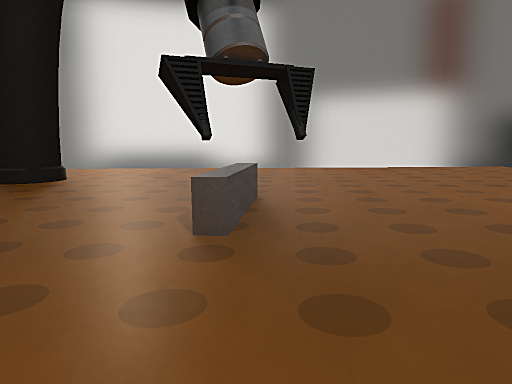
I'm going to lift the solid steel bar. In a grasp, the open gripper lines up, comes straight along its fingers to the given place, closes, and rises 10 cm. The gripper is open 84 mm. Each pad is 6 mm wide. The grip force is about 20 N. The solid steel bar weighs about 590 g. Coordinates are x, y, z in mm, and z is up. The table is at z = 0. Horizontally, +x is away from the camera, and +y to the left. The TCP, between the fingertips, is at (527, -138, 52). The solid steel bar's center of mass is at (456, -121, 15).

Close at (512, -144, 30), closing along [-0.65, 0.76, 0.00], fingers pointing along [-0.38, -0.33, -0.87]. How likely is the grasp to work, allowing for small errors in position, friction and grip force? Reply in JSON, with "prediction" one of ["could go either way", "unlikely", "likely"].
{"prediction": "unlikely"}
